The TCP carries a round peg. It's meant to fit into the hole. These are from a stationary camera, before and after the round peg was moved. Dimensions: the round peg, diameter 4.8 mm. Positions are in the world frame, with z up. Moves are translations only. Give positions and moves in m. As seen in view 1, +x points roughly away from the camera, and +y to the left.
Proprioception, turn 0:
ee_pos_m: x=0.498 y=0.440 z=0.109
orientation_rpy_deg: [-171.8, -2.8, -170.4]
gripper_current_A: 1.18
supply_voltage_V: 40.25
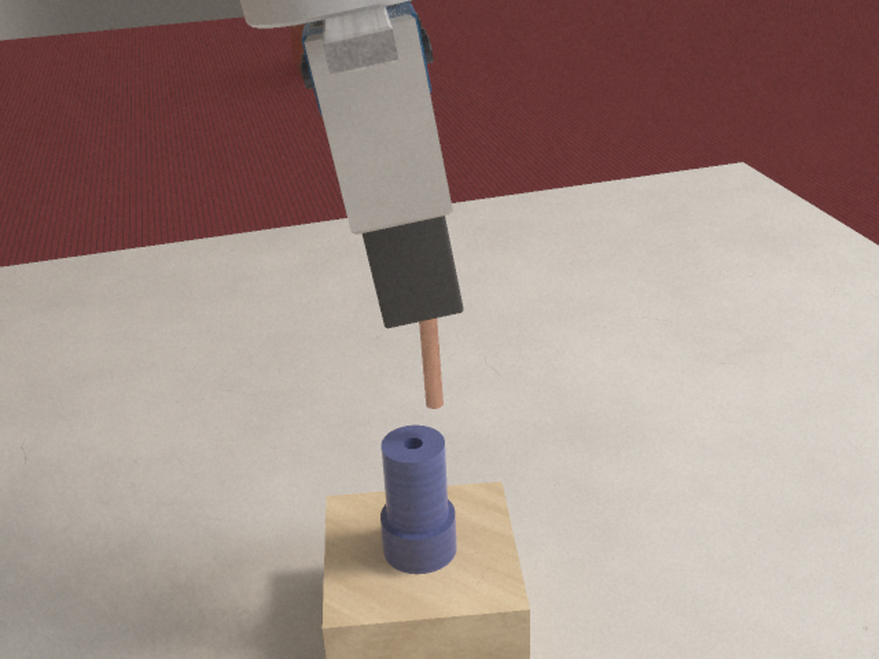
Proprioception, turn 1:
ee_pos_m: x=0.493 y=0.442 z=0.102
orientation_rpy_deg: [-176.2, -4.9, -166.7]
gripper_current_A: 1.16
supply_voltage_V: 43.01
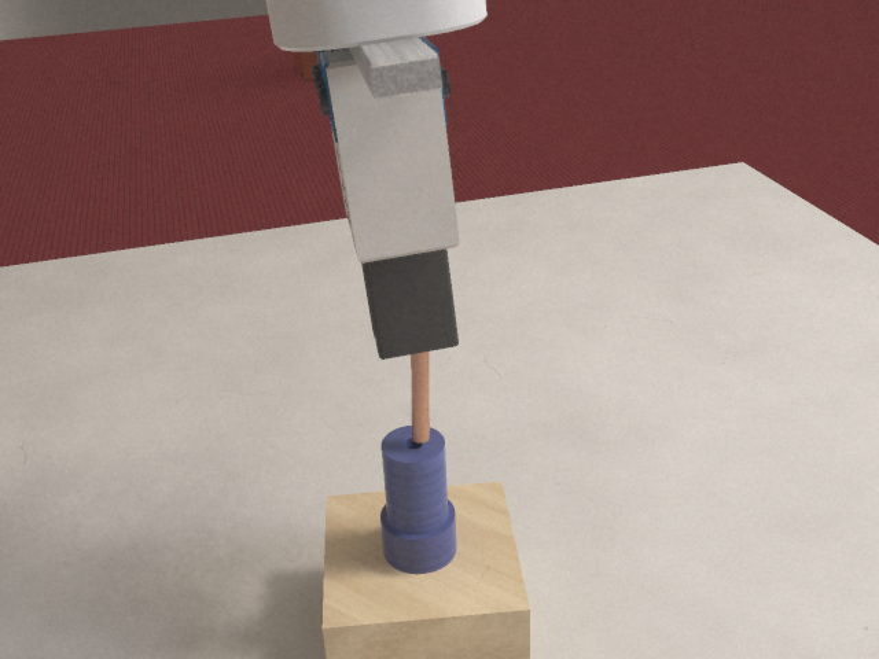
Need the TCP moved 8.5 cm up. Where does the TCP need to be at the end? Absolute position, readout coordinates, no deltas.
x=0.493 y=0.442 z=0.187

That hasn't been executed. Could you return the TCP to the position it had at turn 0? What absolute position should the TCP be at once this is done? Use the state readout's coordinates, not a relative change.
x=0.498 y=0.440 z=0.109
